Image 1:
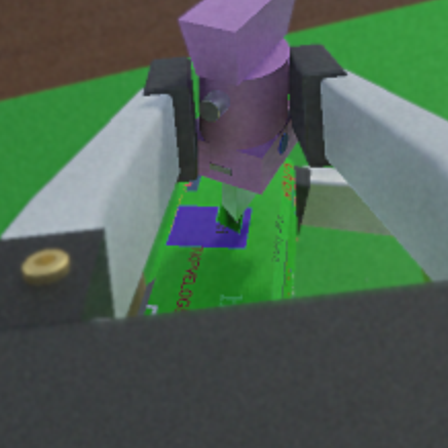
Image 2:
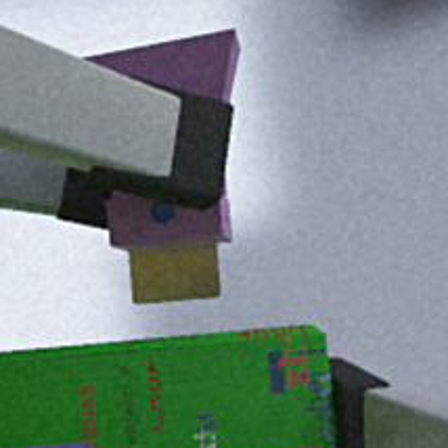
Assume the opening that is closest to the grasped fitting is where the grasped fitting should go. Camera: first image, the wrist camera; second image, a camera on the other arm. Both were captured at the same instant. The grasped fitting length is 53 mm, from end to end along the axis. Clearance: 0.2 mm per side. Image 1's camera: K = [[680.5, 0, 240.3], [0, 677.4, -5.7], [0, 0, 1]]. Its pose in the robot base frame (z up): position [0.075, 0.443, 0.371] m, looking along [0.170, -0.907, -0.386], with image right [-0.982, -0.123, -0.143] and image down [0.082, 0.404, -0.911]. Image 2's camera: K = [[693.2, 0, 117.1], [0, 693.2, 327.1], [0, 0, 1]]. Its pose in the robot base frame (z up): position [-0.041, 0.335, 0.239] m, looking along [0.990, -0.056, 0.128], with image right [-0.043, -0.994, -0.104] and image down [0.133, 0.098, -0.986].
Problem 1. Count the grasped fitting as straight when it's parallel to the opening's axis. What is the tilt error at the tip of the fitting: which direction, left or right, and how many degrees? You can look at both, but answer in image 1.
Left, 4°
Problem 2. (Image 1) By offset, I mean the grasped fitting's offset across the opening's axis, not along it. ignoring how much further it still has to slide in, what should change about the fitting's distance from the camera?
make it farther
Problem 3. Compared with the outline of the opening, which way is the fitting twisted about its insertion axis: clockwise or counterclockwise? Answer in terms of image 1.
It's twisted clockwise.
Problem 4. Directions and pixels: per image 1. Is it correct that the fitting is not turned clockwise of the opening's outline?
No
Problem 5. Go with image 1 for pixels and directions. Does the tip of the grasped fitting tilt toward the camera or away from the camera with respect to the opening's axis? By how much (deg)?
1 degree away
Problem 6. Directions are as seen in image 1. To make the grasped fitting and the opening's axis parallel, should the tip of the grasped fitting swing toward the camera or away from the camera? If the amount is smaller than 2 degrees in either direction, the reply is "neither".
neither
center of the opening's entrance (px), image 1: (232, 204)
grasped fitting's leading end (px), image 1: (243, 194)
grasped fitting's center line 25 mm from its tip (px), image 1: (244, 107)
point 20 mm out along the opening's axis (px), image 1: (226, 139)
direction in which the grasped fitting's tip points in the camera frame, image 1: [0.00, 0.92, 0.40]
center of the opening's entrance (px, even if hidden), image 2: (203, 335)
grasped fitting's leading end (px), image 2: (178, 301)
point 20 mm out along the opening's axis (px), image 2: (194, 246)
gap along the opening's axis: 7.7 mm
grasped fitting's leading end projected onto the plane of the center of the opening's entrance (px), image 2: (181, 336)
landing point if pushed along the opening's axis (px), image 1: (245, 219)
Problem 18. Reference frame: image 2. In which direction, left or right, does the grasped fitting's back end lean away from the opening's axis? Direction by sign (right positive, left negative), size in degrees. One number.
1
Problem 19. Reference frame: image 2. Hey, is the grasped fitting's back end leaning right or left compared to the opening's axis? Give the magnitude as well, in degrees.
1 degree right
